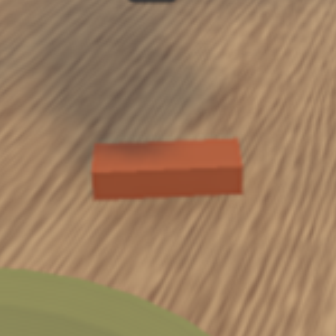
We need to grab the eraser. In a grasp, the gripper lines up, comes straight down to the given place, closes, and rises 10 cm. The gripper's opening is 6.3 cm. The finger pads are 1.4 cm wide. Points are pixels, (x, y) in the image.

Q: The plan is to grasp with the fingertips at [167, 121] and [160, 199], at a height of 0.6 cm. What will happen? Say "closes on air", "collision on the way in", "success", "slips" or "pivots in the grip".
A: success
